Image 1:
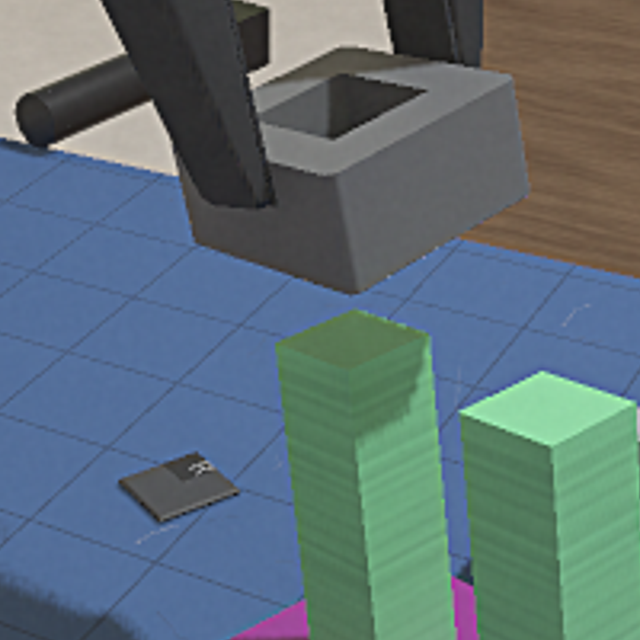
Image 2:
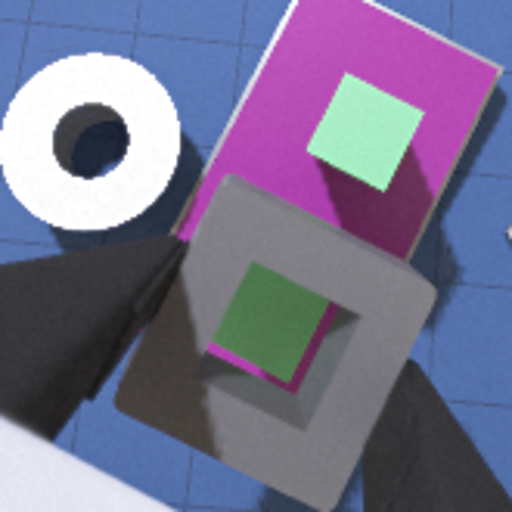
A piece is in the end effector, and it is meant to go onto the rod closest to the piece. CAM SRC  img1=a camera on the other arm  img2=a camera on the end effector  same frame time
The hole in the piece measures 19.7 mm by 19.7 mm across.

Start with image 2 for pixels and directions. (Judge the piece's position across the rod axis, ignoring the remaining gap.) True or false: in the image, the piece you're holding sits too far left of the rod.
False
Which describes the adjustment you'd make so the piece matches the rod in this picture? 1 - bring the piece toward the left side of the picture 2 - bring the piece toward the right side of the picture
1
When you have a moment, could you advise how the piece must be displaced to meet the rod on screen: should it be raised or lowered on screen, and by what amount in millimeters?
Lowered, 4.1 mm
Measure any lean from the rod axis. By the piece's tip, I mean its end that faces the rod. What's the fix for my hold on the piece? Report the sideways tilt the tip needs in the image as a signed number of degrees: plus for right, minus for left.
6.1°
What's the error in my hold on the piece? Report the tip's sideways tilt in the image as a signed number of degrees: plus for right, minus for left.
-6.1°
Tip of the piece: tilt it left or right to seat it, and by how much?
Right by 6.1°
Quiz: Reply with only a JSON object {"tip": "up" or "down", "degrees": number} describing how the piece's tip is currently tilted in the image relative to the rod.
{"tip": "up", "degrees": 2.7}
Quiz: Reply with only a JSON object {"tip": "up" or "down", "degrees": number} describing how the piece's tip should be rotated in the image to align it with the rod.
{"tip": "down", "degrees": 2.7}
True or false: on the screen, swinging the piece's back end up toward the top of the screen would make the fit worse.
False
